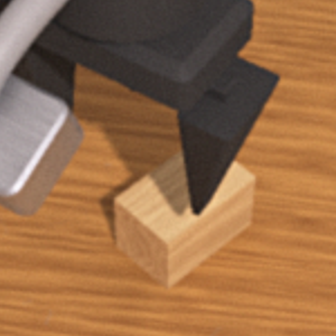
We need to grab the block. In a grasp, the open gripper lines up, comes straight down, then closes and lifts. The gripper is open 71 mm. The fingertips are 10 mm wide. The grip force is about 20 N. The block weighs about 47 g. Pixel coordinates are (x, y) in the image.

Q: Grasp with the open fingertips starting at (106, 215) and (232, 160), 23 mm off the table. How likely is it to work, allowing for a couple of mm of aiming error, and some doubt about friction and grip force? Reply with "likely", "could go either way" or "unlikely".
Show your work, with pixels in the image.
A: Way in: clear.
The fingers overlap it by 15 mm from their tips.
Width at the pads: 60 mm
Once gripped, the pads press on it about 5° from head-on.
Weight: about 47 g
Center of mass: (184, 211), 14 mm horizontally from the middle of where it's gripped
The pads can hold that.
Answer: likely
